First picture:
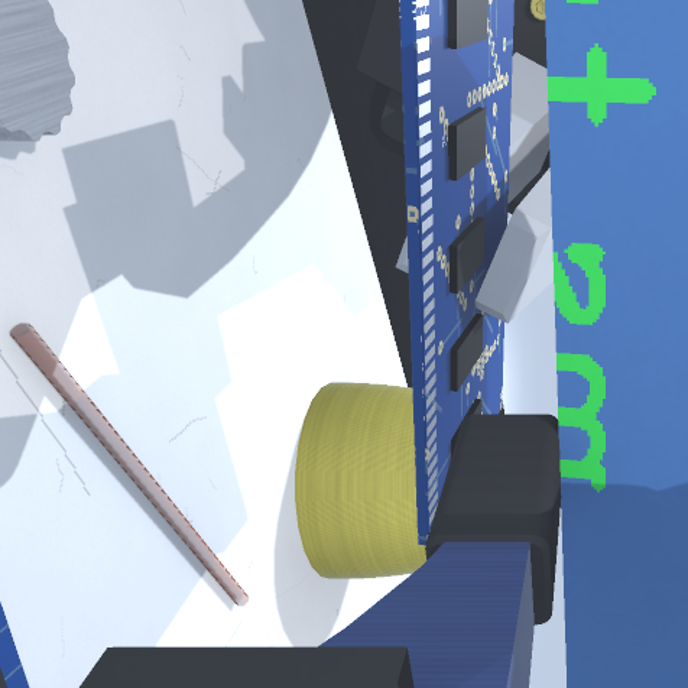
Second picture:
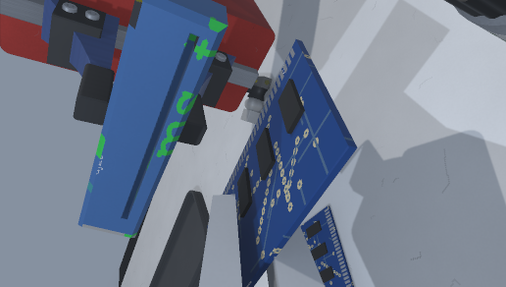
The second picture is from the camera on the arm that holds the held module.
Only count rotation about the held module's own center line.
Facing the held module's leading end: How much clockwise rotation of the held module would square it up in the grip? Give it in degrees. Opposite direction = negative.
21
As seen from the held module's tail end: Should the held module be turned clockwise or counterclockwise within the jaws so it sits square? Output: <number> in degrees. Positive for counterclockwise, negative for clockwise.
21
